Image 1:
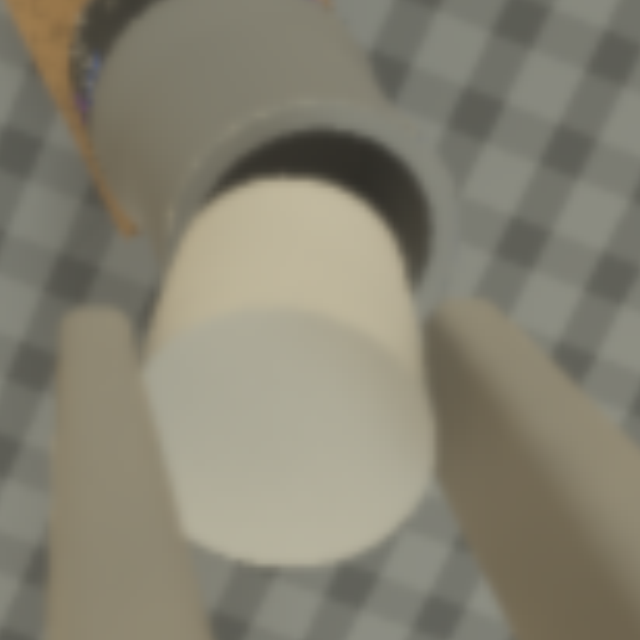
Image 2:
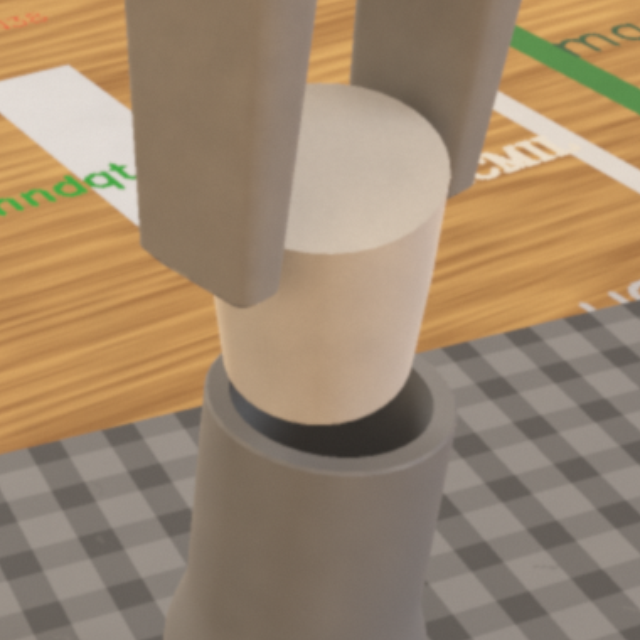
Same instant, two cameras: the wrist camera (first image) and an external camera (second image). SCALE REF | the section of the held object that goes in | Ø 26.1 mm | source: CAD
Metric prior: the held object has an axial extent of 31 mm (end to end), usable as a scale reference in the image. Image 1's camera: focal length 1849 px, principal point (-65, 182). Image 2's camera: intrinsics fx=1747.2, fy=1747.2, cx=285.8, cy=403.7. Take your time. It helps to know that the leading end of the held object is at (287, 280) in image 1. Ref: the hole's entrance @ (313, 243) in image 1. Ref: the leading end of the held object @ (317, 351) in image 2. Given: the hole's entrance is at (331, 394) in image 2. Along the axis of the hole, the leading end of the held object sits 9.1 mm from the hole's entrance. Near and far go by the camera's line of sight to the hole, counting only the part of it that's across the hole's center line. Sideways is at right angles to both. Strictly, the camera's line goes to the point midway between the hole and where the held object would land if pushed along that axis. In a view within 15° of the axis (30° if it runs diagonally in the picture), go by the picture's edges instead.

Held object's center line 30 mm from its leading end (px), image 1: (277, 435)
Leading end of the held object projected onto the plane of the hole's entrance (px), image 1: (269, 248)
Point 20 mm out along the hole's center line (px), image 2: (350, 261)
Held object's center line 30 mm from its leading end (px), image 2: (324, 171)
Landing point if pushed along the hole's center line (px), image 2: (309, 409)
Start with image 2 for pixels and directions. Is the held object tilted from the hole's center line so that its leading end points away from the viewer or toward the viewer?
Away
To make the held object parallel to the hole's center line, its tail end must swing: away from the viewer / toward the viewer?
Away
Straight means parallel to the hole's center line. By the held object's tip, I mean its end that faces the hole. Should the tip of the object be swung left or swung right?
It should be swung left.
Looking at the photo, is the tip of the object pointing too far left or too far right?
It's pointing too far right.
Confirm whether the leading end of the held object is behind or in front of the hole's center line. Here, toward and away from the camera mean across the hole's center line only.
In front
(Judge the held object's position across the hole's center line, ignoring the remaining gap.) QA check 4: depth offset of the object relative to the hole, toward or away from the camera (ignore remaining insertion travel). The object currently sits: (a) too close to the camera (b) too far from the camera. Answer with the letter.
a
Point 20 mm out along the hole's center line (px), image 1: (359, 316)
